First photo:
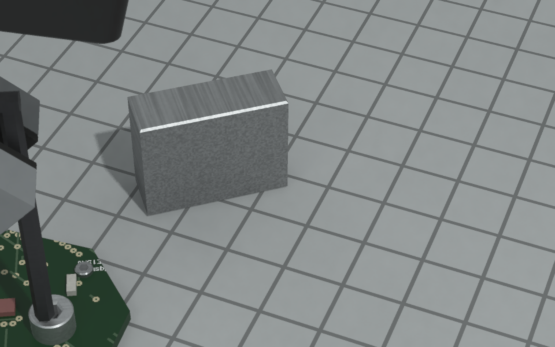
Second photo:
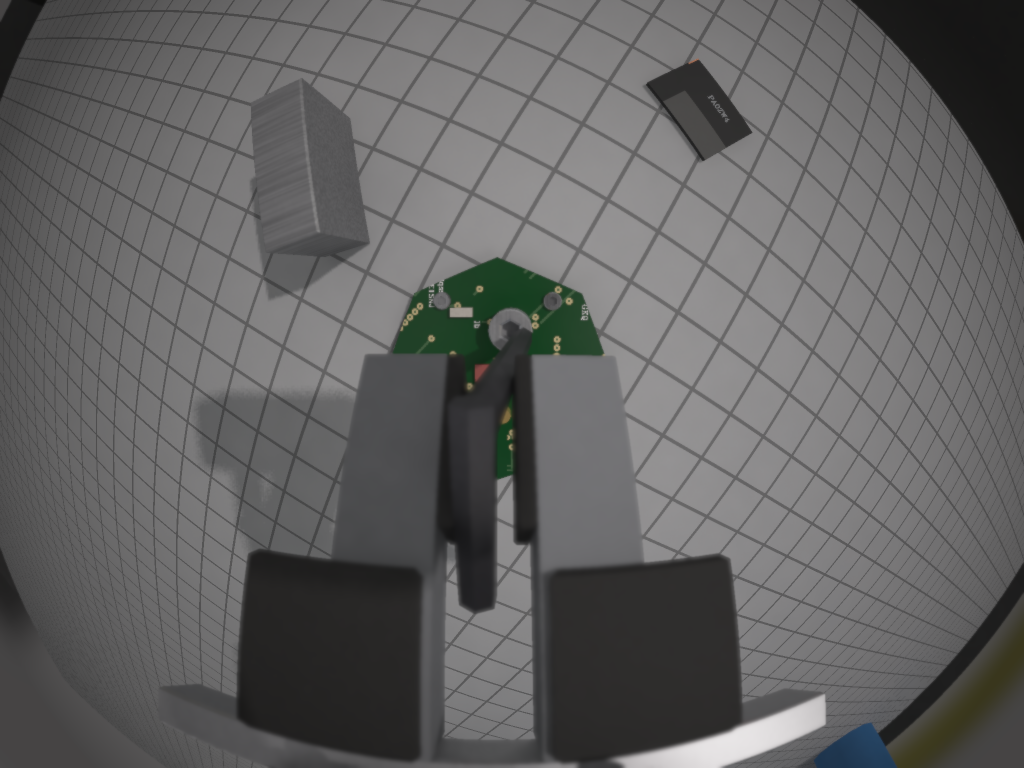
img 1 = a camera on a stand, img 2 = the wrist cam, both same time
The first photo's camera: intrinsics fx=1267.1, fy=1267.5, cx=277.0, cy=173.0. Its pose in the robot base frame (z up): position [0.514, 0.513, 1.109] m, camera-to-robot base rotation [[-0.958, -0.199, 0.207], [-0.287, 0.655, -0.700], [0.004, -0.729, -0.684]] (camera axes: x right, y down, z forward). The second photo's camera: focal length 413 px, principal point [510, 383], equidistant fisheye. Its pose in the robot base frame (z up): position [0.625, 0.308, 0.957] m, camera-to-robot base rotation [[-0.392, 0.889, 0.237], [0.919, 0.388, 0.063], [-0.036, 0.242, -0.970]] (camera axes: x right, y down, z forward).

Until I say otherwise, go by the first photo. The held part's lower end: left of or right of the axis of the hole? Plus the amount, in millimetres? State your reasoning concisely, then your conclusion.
Tip at [44, 315], hole at [50, 310]
Gap along the axis ≈ 2.1 mm
Pushed straight in, it lands at [45, 321]
Its miss has a component of 6.8 px left
Scale that way ≈ 3.68 px/mm
Offset = 6.8 / 3.68 = 1.8 mm
=> Left, 1.8 mm
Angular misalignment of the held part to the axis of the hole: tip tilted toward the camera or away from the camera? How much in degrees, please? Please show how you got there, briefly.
If it were straight, the held part would be seen about 41° from end-on
It's seen about 45° from end-on
Its tail end leans 45 - 41 = 4° away from the camera, so its tip points toward the camera
=> Toward, 4°
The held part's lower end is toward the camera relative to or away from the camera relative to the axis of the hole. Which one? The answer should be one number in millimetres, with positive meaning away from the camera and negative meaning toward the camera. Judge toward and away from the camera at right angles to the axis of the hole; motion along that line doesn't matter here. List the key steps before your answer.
Tip at [44, 315], hole at [50, 310]
Gap along the axis ≈ 2.1 mm
Pushed straight in, it lands at [45, 321]
Its miss has a component of 9.5 px toward the camera
Scale that way ≈ 2.72 px/mm
Offset = 9.5 / 2.72 = 3.5 mm
=> -3.5
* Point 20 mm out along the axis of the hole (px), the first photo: [42, 261]
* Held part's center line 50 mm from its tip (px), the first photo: [20, 175]
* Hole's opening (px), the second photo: [510, 331]
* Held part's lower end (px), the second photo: [523, 336]
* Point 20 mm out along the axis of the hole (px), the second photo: [507, 341]
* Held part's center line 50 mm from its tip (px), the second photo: [500, 377]
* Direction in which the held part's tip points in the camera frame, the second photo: [0.10, -0.24, 0.96]
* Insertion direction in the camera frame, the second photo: [0.04, -0.24, 0.97]
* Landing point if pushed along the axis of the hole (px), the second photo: [523, 335]
